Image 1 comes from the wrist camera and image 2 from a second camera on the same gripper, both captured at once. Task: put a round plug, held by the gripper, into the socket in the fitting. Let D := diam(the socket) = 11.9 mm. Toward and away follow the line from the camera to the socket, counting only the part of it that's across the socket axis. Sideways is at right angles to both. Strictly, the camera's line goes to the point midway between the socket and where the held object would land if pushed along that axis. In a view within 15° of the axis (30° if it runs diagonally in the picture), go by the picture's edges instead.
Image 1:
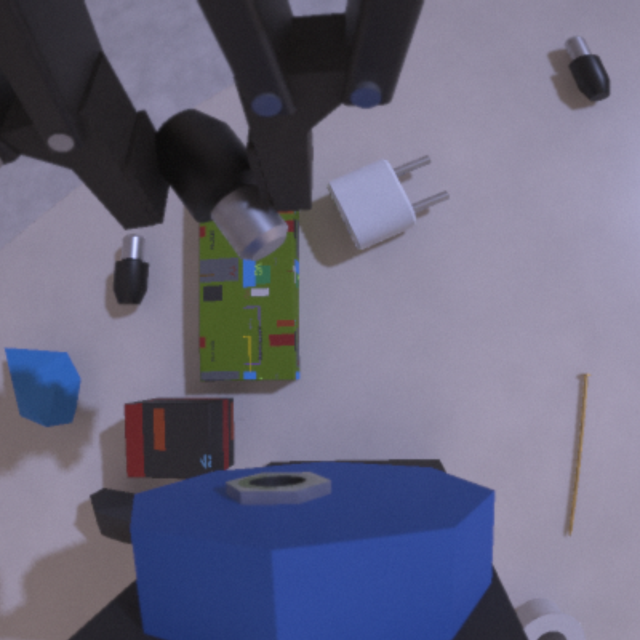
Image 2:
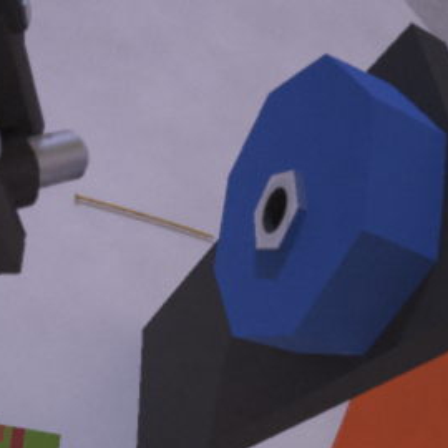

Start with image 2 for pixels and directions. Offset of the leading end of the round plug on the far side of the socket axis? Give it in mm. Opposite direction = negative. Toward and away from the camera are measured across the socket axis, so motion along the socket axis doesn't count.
0
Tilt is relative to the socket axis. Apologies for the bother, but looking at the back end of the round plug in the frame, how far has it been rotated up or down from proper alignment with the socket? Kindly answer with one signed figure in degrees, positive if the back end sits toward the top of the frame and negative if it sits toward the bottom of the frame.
-23°
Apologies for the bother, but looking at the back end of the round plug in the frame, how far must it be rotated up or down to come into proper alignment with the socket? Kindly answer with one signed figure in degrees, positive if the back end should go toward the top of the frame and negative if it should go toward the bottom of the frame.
+23°
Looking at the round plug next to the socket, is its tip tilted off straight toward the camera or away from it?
Its tip is tilted off away from the camera.
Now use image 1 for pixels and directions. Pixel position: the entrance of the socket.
(277, 481)
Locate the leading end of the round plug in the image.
(268, 248)
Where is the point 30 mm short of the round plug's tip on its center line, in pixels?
(188, 141)
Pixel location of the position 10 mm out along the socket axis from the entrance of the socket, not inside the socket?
(275, 432)
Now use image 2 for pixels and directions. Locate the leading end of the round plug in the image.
(79, 152)
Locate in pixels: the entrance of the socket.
(274, 210)
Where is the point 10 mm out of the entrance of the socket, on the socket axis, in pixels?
(236, 197)
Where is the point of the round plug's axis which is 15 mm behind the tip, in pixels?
(14, 168)
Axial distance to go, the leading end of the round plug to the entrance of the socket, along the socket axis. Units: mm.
47 mm
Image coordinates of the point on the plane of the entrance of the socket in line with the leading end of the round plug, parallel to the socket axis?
(276, 207)
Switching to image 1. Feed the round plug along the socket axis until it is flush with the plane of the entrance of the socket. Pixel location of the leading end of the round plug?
(278, 481)
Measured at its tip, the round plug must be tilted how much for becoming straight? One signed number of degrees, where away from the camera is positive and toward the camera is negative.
+6°
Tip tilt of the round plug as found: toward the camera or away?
As found, the tip is tilted 6° toward the camera.
